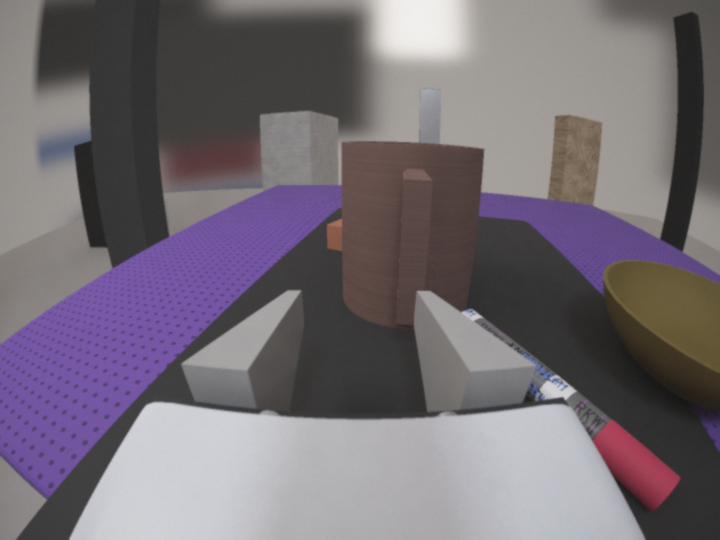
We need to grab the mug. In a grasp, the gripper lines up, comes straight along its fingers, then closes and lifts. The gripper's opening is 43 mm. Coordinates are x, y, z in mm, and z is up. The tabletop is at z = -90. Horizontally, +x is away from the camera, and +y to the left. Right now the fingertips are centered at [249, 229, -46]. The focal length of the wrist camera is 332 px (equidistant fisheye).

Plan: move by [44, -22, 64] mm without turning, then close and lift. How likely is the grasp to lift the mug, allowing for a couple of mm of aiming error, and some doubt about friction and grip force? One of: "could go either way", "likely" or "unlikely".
unlikely
